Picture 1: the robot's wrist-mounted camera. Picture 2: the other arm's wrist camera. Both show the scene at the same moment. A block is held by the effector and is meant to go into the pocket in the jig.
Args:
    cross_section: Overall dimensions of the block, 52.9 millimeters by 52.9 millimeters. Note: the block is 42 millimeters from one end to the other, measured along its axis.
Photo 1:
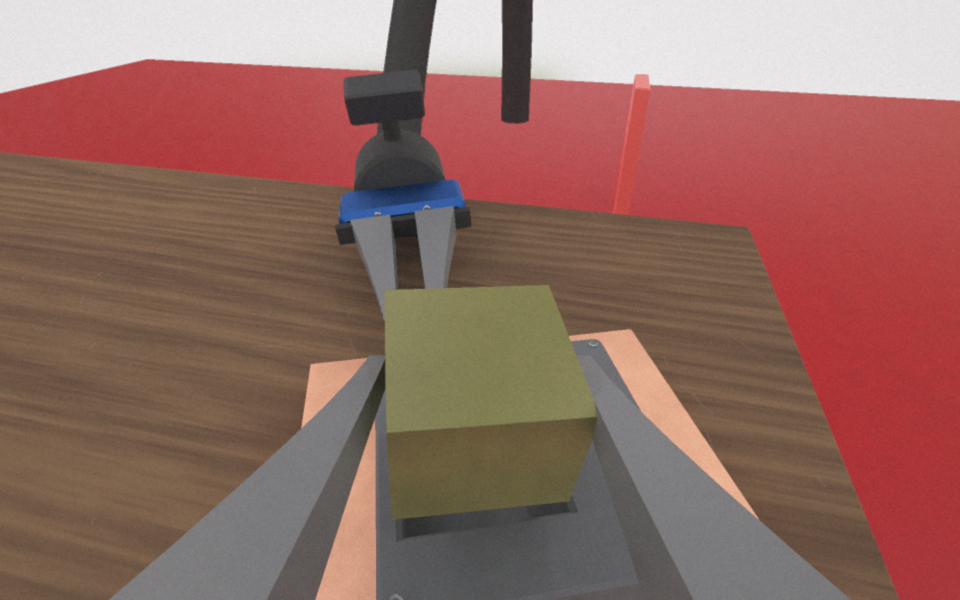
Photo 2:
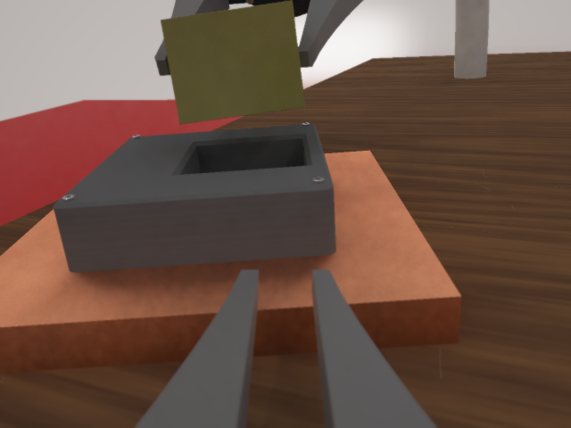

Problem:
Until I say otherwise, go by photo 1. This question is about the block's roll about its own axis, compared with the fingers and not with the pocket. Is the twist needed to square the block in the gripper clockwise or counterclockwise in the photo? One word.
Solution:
clockwise
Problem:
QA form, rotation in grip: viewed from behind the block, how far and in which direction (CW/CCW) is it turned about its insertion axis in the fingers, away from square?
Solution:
8.5° CCW
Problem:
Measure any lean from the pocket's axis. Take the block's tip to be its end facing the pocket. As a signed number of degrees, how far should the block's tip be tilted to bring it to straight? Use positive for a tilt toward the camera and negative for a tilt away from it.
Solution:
+5.8°
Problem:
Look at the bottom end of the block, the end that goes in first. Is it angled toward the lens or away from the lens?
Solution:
away
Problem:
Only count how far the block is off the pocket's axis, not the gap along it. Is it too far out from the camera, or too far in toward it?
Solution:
Too far in toward the camera, 6.8 mm.
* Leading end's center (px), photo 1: (470, 434)
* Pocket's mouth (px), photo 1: (474, 453)
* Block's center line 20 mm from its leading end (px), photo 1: (475, 395)
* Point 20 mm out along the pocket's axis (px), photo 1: (474, 414)
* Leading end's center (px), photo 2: (247, 111)
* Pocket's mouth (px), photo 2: (246, 152)
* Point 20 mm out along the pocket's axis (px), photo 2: (241, 108)
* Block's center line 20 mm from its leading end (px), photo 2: (241, 66)
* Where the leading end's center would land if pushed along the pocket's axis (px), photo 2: (251, 148)
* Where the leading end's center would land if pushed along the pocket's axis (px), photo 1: (471, 468)
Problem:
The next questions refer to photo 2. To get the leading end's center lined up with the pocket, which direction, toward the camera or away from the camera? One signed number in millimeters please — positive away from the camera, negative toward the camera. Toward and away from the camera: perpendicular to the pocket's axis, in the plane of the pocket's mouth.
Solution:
-6.3
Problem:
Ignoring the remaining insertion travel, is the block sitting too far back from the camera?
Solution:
Yes.
